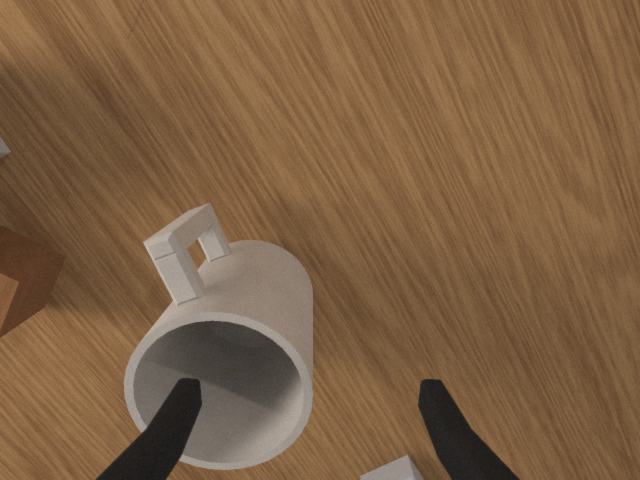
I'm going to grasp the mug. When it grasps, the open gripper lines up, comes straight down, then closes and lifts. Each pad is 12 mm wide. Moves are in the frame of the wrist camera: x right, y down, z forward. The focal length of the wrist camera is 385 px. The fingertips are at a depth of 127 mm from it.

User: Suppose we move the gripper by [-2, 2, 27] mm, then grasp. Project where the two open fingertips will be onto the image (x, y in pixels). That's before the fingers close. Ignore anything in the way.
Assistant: [216, 372] and [396, 373]

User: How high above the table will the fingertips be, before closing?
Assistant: 81 mm

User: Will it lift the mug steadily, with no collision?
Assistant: Yes

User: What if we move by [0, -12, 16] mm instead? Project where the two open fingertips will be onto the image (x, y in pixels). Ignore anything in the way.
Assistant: [214, 343] and [408, 344]

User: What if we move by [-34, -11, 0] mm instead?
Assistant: [97, 359] and [316, 360]
